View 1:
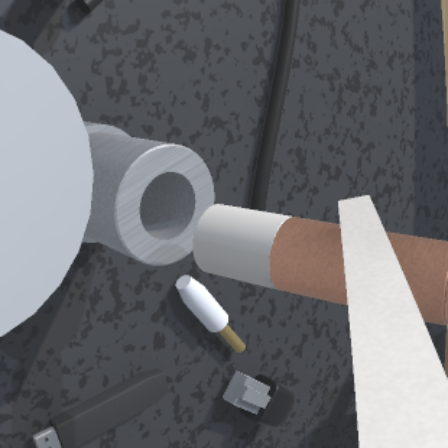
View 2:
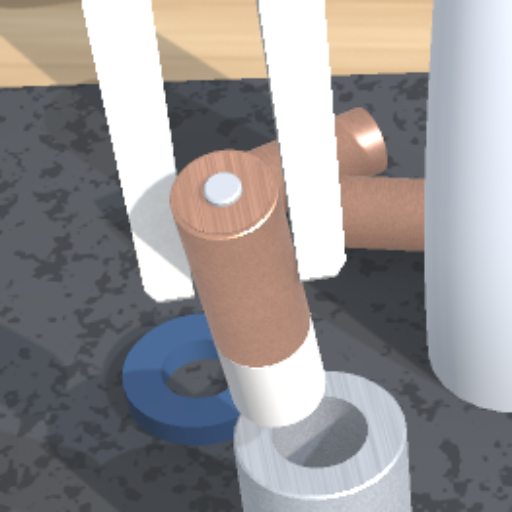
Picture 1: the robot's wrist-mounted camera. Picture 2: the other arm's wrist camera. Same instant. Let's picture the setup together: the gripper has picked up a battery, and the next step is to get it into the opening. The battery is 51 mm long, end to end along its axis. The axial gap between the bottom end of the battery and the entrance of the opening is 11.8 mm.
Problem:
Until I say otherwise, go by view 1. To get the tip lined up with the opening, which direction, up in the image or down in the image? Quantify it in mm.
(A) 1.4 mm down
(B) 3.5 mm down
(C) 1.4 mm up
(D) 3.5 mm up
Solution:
D

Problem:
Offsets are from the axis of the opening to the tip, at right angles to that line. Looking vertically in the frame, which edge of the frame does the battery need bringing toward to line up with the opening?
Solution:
The top edge

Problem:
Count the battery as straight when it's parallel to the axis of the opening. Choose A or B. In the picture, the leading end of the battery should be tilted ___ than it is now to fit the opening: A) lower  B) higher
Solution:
B

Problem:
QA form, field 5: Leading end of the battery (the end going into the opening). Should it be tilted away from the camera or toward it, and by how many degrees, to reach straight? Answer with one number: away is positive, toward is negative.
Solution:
12.9°

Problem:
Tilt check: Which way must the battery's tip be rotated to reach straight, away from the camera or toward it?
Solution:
The tip must be rotated 12.9° away from the camera.

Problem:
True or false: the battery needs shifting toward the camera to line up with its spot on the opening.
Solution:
True

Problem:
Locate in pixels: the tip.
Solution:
(212,238)

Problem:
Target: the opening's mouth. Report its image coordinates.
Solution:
(168,206)

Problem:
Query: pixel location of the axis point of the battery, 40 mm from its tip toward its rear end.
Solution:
(400,275)

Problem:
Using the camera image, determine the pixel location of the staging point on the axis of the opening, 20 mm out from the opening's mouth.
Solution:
(230,224)

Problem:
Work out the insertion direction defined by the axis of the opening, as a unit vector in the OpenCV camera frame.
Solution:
[-0.71, -0.13, 0.69]

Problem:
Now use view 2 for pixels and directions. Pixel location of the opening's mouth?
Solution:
(319,431)

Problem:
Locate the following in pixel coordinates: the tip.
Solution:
(278,386)

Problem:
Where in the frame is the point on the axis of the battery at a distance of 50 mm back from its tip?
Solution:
(223,192)

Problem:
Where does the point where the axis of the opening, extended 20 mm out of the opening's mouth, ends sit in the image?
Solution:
(310,339)

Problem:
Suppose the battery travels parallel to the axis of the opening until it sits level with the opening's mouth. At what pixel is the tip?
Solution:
(285,439)

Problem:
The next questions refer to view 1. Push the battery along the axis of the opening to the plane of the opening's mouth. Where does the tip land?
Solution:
(177,226)

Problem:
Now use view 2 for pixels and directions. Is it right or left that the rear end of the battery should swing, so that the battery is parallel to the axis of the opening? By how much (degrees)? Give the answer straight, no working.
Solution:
right, 4.5 deg

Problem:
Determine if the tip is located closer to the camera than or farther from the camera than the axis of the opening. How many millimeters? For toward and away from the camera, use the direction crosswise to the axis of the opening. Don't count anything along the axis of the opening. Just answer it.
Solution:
closer, 0.9 mm

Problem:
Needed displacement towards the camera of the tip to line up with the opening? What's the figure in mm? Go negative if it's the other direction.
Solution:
-0.9
